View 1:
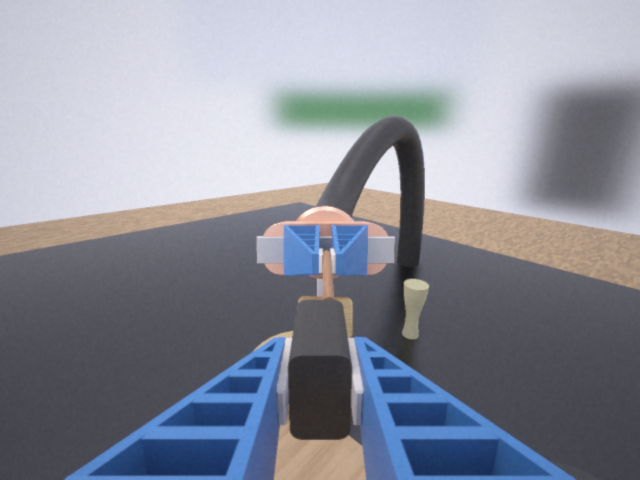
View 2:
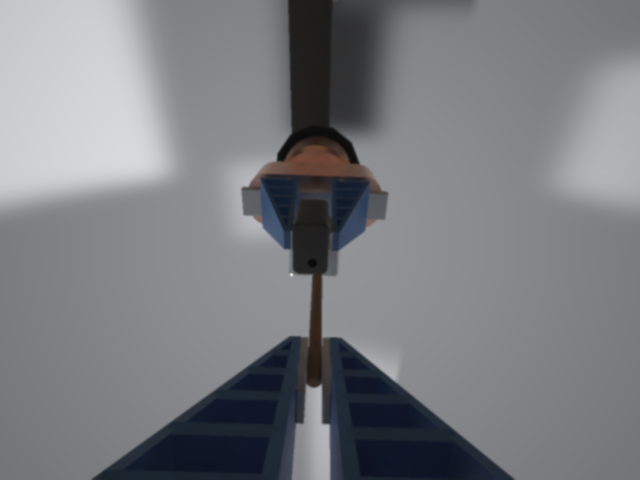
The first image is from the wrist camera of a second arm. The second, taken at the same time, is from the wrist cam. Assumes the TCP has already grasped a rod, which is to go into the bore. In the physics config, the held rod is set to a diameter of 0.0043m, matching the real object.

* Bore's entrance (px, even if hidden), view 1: x=322, y=315
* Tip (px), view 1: x=329, y=301
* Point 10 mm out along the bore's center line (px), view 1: x=322, y=302
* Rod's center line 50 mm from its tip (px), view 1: x=326, y=254
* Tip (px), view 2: x=317, y=276
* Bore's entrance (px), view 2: x=312, y=263
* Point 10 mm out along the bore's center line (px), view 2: x=311, y=274
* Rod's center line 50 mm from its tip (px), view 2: x=314, y=382
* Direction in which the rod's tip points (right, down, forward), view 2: [0.01, -0.48, 0.88]
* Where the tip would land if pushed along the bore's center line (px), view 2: x=317, y=262
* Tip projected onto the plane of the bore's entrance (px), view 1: x=329, y=316
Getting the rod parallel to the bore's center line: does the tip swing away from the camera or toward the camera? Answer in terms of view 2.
Away
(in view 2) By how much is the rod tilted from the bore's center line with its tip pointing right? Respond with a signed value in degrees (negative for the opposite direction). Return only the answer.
0
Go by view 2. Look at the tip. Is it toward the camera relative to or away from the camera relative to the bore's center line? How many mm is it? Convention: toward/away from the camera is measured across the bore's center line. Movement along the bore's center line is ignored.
Toward, 0.2 mm
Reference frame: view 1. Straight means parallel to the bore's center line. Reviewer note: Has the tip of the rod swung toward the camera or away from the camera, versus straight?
The tip has swung 3° away from the camera.
